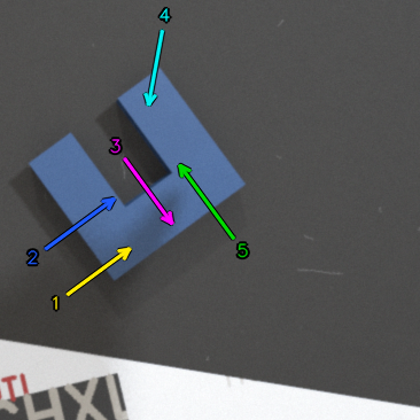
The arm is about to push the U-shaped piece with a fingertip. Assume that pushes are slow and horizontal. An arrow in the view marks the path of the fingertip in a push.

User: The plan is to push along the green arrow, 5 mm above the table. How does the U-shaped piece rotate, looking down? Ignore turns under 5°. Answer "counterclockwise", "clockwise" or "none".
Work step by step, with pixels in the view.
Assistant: The push goes from [233, 237] to [180, 165].
In the view, it goes mostly up.
The center of mass is at [140, 179].
The push's line passes right of the center of mass.
Pushing up, right of the center of mass, turns it counterclockwise.
Answer: counterclockwise
